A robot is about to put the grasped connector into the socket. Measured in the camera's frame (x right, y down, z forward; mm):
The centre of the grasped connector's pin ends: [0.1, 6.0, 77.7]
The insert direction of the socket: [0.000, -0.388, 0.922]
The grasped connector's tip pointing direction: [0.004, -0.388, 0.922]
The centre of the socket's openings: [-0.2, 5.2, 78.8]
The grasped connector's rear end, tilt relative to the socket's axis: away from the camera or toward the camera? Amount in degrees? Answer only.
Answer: 0°

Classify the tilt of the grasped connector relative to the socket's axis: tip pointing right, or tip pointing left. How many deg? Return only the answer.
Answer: 0°

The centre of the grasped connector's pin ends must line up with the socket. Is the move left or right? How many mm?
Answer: 0.2 mm left
